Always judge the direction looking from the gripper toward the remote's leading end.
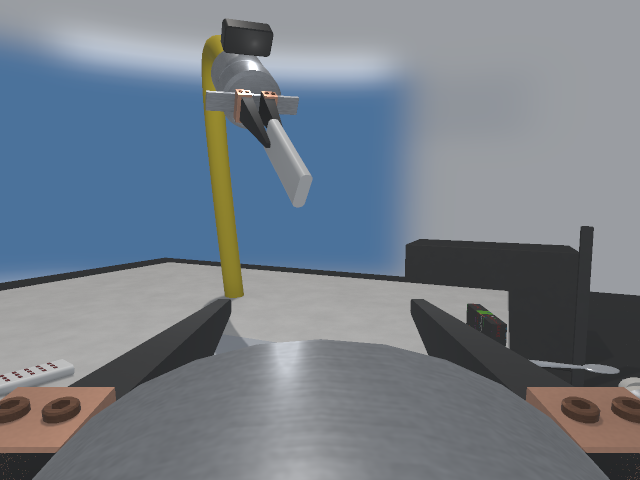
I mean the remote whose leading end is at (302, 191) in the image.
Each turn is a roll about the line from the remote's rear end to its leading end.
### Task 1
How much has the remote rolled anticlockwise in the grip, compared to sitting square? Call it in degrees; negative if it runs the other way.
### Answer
4.5
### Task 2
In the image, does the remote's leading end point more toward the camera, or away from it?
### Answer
Toward
